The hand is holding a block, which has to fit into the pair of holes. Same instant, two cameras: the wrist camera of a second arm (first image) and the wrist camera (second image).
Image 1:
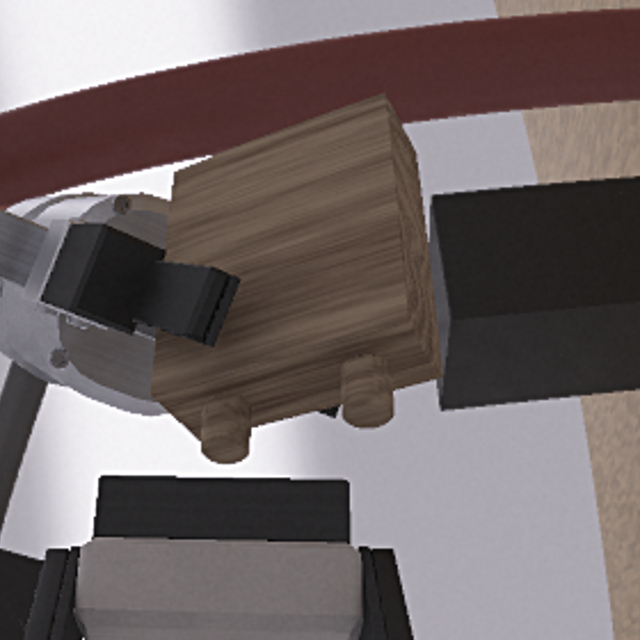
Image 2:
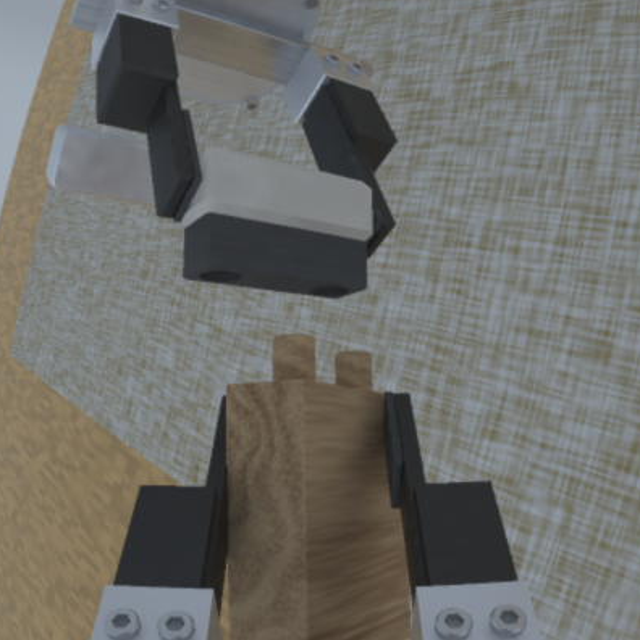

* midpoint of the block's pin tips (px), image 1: (294, 435)
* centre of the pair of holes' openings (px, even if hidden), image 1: (224, 495)
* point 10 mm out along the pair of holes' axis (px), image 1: (226, 442)
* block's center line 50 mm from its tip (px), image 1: (294, 220)
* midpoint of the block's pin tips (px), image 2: (325, 345)
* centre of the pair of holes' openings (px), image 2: (277, 284)
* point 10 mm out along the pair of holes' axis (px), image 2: (278, 330)
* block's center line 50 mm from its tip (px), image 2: (329, 579)
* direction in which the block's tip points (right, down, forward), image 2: [-0.01, -0.99, 0.16]
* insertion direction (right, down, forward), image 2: [-0.01, -0.99, 0.16]
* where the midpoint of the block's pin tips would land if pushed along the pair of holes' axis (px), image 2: (324, 289)
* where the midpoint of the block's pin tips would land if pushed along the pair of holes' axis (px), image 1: (294, 500)
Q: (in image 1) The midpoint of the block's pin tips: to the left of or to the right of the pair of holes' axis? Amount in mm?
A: right, 11 mm
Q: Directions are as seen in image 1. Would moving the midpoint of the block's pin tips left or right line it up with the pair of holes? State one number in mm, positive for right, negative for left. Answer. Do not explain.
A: -11
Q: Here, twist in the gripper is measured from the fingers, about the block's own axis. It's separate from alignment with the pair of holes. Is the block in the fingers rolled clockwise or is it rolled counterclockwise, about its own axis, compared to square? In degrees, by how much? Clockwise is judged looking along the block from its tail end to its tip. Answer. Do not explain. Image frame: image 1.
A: counterclockwise, 29 degrees
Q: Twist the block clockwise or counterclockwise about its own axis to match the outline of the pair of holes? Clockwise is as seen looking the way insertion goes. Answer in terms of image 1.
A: counterclockwise
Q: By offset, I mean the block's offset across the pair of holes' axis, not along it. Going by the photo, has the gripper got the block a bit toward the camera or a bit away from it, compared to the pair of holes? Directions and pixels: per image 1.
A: A bit away from the camera, 1 mm.
